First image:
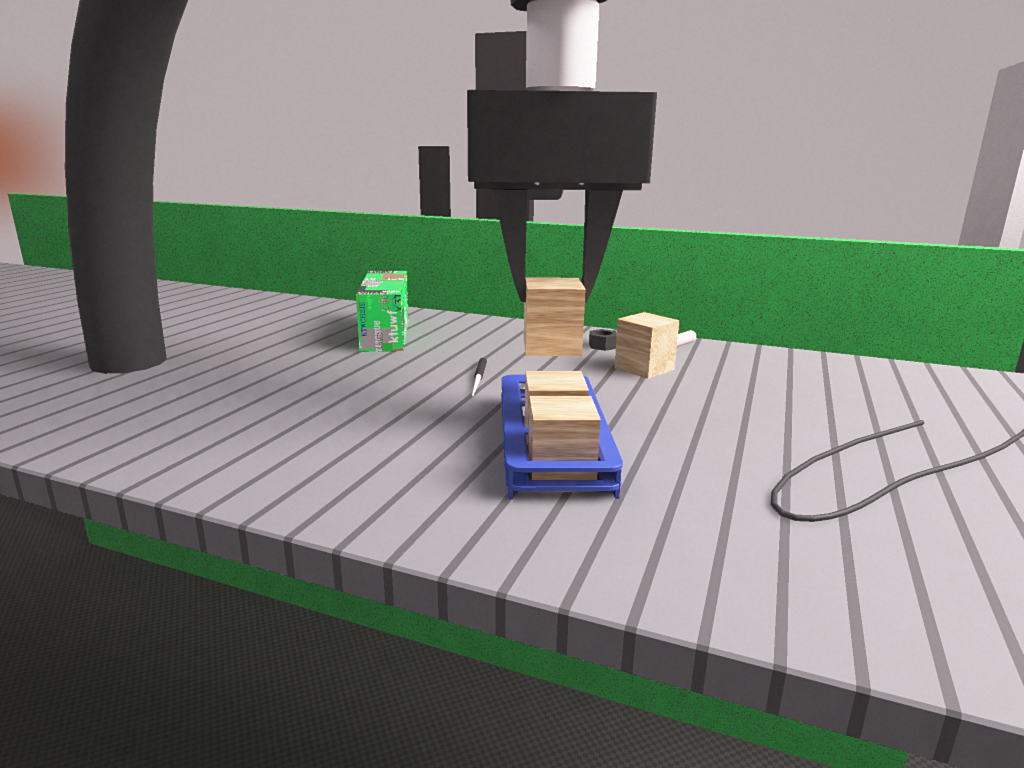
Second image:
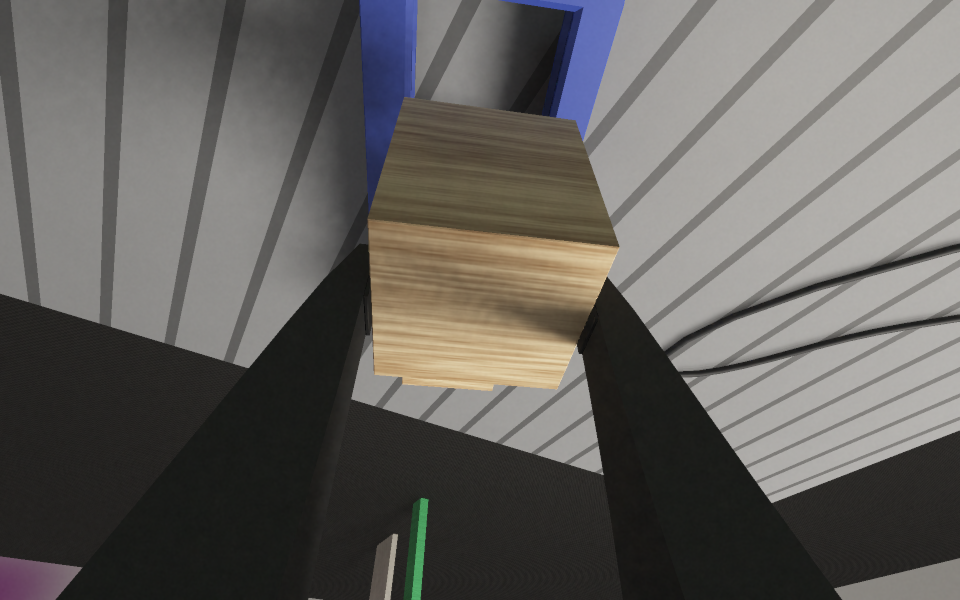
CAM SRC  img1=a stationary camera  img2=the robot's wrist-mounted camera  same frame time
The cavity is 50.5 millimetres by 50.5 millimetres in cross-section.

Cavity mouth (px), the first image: [548, 389]
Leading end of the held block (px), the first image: [551, 348]
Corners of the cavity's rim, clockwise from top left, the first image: [519, 379], [573, 379], [580, 399], [521, 399]
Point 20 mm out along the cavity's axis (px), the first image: [549, 367]
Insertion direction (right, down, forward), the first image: [-0.01, 0.94, 0.34]
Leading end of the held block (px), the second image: [479, 184]
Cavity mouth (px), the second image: [484, 85]
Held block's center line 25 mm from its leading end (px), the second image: [479, 234]
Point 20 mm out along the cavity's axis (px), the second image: [484, 109]
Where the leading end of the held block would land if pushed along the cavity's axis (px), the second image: [479, 124]
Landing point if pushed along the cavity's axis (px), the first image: [550, 394]
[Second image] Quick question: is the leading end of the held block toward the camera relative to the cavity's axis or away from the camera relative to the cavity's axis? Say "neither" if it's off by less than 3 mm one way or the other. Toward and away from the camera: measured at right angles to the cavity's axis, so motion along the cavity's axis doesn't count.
Away
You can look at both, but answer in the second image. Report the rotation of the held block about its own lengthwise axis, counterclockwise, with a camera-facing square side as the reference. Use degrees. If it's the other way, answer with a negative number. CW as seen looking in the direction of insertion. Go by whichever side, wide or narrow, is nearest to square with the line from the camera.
-8
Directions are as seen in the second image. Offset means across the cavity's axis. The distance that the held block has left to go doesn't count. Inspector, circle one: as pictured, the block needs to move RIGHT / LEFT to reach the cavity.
Right
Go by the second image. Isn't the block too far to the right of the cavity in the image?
No
